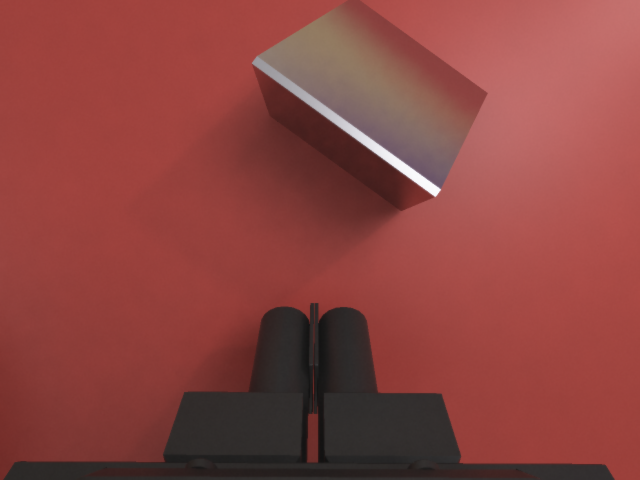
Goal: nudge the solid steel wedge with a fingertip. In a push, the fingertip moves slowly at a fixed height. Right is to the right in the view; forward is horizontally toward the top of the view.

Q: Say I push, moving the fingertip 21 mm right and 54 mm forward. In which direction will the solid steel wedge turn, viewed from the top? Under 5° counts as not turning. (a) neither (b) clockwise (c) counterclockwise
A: c

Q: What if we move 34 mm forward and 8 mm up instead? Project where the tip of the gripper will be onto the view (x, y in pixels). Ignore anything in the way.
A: [314, 199]

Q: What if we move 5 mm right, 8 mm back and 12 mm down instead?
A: [329, 345]
